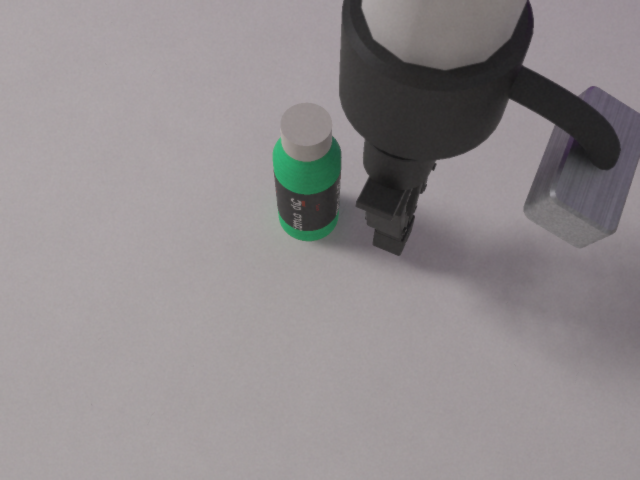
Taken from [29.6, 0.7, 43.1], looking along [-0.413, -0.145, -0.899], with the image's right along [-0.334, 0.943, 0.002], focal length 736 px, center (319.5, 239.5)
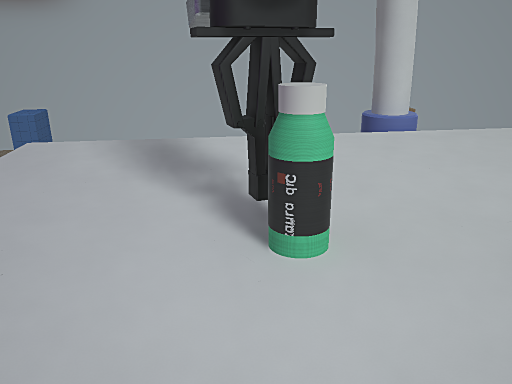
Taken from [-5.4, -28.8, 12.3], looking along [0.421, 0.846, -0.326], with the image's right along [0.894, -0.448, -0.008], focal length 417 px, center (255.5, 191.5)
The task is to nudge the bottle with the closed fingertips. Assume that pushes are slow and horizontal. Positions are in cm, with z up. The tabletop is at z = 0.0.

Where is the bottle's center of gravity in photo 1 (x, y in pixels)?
[307, 178]
